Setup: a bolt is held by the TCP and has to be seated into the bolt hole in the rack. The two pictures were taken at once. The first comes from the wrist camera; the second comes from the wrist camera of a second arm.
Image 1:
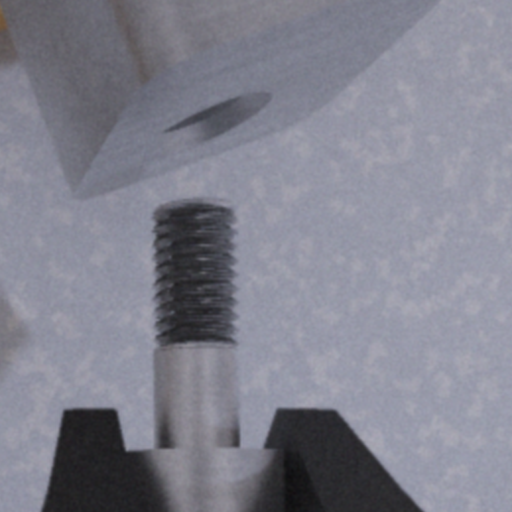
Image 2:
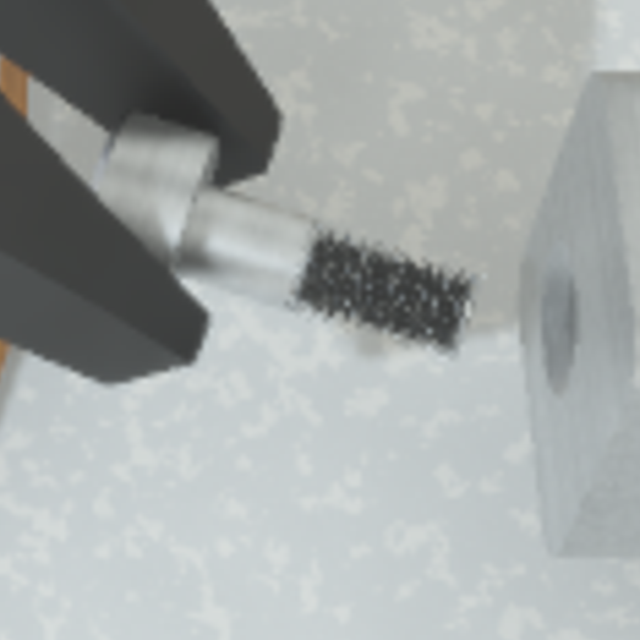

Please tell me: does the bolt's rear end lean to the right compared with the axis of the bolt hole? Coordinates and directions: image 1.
no
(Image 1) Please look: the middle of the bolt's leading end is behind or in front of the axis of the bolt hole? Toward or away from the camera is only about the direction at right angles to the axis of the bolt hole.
behind
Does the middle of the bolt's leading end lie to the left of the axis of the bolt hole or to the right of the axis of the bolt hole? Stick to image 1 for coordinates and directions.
left
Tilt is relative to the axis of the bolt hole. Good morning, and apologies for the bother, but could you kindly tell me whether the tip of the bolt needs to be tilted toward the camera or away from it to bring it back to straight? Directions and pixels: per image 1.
Toward
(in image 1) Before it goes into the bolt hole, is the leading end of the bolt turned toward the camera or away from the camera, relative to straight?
away
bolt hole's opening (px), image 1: (205, 126)
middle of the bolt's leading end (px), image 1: (194, 208)
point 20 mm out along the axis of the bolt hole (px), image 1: (285, 334)
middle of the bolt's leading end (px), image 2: (468, 318)
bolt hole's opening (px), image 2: (558, 319)
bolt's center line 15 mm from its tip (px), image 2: (283, 259)
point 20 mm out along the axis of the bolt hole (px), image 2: (297, 314)
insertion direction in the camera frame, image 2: [1.00, 0.02, 0.00]
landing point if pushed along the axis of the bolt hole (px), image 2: (546, 320)
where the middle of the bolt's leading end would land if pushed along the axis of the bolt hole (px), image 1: (171, 149)
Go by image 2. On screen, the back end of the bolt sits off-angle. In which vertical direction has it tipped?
Up
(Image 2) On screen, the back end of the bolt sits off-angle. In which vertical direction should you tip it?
Down
